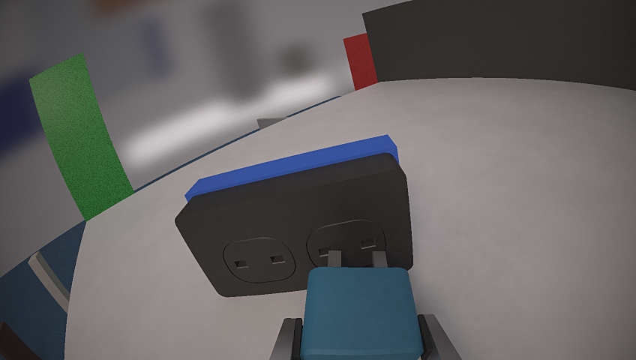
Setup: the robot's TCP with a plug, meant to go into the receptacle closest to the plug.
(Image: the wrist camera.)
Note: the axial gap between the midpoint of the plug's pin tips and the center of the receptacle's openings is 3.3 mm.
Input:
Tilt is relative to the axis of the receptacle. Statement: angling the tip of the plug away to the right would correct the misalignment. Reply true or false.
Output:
false

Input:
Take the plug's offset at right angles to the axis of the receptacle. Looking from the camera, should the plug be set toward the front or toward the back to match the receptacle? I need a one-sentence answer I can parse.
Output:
It should be set toward the front.

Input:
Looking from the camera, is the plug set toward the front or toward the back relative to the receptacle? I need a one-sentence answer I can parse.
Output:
It is set toward the back.

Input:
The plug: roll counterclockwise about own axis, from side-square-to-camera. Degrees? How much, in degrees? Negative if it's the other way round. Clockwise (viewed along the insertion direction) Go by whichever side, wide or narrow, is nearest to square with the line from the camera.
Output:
-7

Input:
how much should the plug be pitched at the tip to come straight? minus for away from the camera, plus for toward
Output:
-6°

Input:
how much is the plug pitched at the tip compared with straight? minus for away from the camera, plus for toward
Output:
+6°

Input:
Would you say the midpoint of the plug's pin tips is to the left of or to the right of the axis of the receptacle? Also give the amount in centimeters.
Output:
0.47 cm right

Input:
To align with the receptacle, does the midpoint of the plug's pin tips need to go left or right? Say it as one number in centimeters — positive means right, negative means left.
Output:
-0.47

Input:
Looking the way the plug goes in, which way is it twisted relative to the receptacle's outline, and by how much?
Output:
Clockwise, 14°

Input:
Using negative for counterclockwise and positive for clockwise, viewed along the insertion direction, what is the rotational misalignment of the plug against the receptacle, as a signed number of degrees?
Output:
+14°
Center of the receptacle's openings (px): (346, 247)
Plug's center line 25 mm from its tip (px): (358, 293)
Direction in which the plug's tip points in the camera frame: [0.06, -0.52, 0.85]
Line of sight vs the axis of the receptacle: 40 degrees
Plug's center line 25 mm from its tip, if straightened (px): (361, 290)
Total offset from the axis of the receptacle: 0.49 cm
